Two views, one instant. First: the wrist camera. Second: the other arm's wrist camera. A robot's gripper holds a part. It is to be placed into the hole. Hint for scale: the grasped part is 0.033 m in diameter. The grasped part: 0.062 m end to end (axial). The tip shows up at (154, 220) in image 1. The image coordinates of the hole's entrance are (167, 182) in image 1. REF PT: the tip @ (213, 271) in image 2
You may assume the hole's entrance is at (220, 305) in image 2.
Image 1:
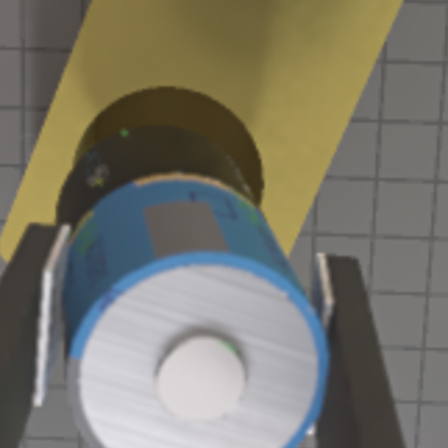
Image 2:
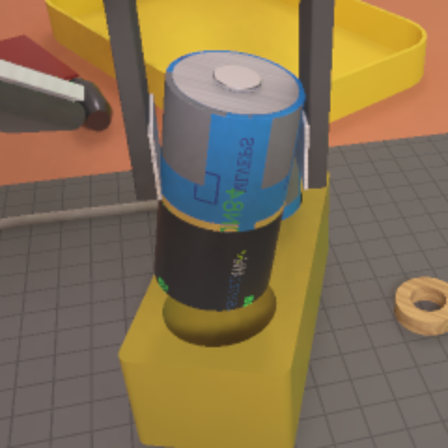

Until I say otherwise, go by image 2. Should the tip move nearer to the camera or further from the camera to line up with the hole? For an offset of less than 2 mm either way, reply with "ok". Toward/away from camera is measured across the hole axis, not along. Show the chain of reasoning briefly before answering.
Image 2: tip at (213, 271), hole at (220, 305)
Image 1: tip at (154, 220), hole at (167, 182)
Let g be the gap along the axis, d the offset away from image 2's camera, and s the offset to the right in image 2
s ≈ -0.9 mm
In image 2 it looks 10.1 mm out along the axis: 0.73 g + 0.68 d = 10.1
In image 1 it looks 6.7 mm out along the axis: 0.24 g - 0.95 d - 0.19 s = 6.7
Solving: g = 16.4 mm, d = -2.7 mm
=> Further
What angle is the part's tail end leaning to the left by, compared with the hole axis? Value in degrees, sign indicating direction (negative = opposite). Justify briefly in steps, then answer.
Tip at (213, 271)
50 mm back along its center line: (232, 121)
If it were straight, that would be at (195, 116)
The difference has a component of 35.8 px to the right
At about 4.14 px/mm, that's 35.8 / 4.14 = 8.6 mm
Its tail end leans asin(8.6 / 50) = 10° that way, so its tip points to the left
=> -10
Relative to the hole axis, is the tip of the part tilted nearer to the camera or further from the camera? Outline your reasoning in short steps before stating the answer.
If it were straight, the part would be seen about 50° from end-on
It's seen about 48° from end-on
Its tail end leans 50 - 48 = 2° nearer to the camera, so its tip points further from the camera
=> Further
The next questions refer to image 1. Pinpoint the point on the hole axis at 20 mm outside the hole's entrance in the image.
(159, 210)
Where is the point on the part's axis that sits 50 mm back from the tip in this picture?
(189, 341)
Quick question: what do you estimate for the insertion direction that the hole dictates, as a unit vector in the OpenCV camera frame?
[0.04, -0.25, 0.97]
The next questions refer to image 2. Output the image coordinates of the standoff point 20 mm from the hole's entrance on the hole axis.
(214, 255)
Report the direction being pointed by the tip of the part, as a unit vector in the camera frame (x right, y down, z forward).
[-0.21, 0.76, 0.61]
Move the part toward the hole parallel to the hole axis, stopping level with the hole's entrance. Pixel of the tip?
(217, 312)
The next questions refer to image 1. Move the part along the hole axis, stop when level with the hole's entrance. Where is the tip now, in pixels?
(161, 196)
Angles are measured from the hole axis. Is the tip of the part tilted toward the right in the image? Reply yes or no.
no
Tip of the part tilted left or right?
Left
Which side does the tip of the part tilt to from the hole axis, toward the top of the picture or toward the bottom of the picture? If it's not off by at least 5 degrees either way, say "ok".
ok
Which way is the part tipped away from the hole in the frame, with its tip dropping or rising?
rising
